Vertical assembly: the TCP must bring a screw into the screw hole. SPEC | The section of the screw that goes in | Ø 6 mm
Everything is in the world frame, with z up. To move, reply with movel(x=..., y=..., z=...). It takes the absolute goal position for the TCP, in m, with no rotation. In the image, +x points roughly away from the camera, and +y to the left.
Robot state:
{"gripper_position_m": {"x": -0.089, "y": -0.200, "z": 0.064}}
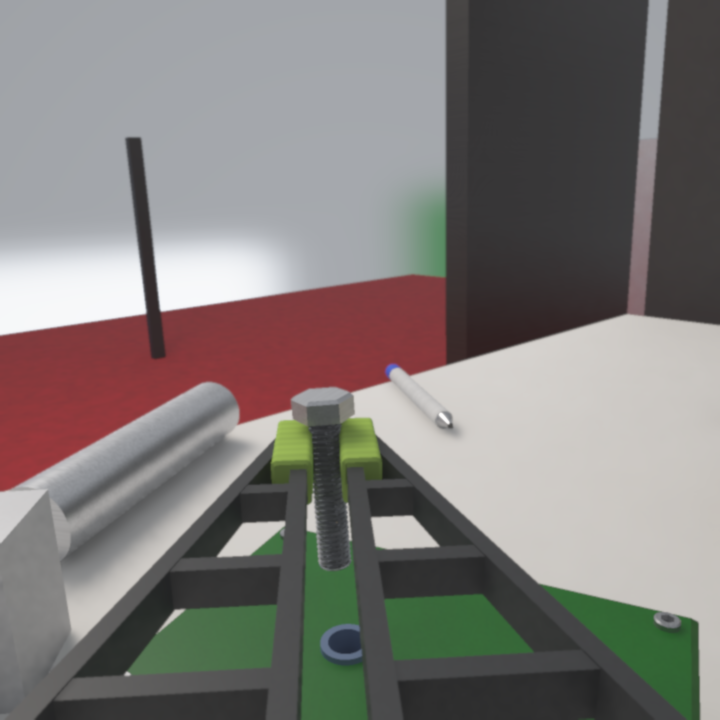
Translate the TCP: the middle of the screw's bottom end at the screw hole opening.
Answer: movel(x=-0.091, y=-0.202, z=0.049)
